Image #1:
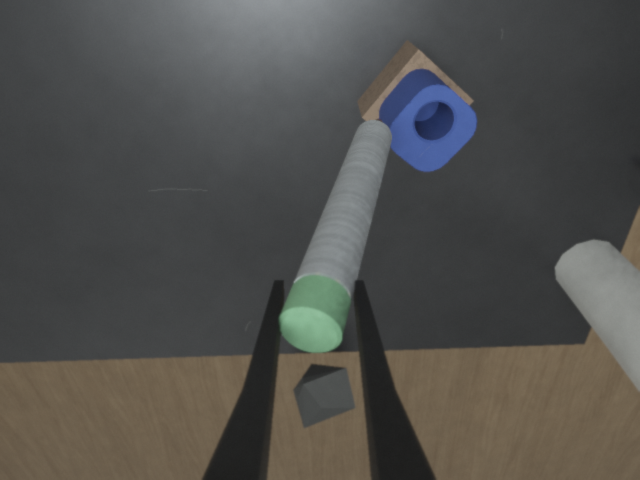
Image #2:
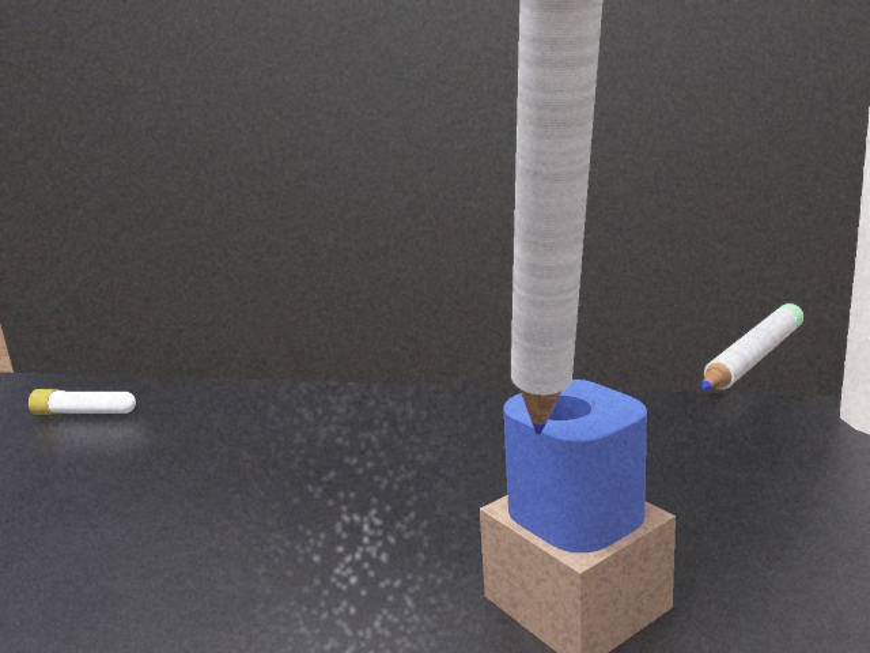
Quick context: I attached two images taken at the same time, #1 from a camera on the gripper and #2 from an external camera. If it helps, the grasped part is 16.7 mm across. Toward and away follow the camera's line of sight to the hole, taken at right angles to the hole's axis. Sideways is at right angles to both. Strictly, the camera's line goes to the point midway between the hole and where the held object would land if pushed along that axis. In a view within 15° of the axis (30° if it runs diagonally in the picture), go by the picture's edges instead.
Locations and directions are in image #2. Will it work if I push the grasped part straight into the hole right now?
No. Swing the grasped part's tail end 3.8° to the left and 14.4° away from the viewer, pivoting on its leading end. Shift the grasped part 6.8 mm to the right and 28.1 mm away from the viewer. Then slide it straight in.
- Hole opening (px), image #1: (434, 122)
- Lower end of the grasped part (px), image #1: (379, 119)
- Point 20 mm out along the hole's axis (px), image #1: (444, 135)
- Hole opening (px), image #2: (560, 405)
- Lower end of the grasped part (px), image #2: (538, 432)
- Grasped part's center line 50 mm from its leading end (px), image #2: (546, 284)
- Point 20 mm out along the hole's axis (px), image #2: (559, 347)
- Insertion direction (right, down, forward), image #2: [0.07, 0.94, 0.33]
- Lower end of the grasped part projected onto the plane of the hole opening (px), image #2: (538, 446)
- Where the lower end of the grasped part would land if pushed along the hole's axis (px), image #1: (378, 117)
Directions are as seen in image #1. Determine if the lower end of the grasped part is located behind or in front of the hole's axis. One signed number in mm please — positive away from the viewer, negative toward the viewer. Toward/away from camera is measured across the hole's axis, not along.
-18.3
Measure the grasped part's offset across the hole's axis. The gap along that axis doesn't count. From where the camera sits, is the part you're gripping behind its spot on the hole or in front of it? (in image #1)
In front
